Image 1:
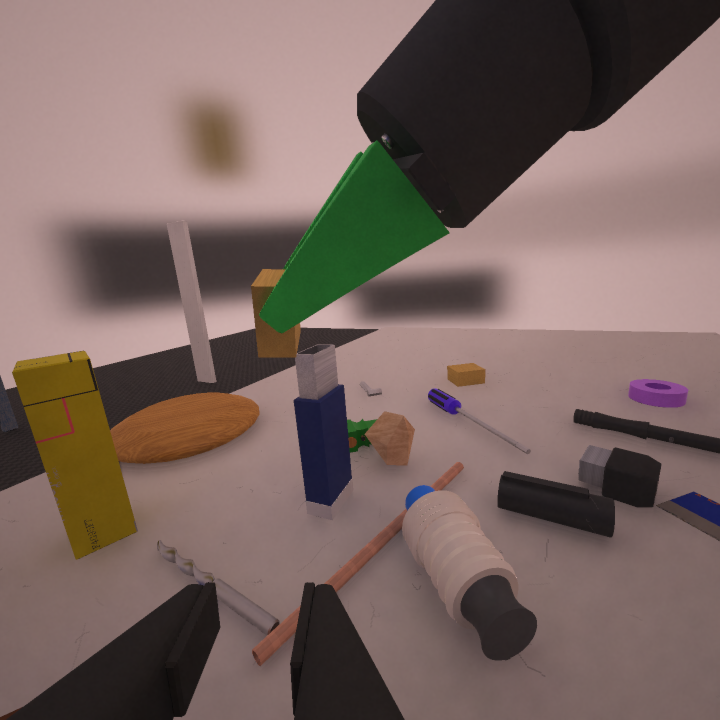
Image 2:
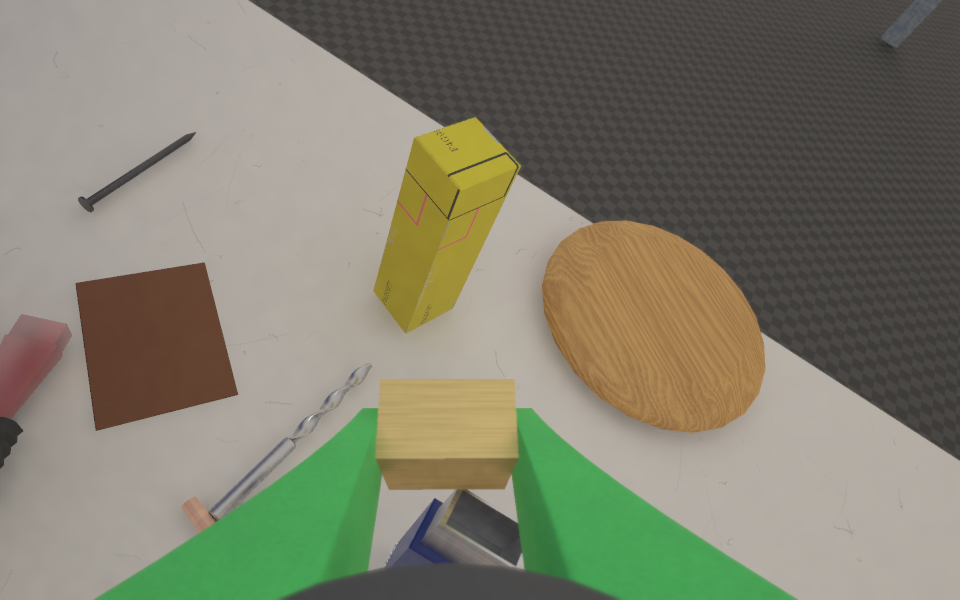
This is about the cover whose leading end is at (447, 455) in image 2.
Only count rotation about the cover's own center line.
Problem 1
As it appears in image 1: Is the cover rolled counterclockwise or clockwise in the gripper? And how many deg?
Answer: 0°
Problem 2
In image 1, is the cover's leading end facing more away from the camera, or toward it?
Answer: Away
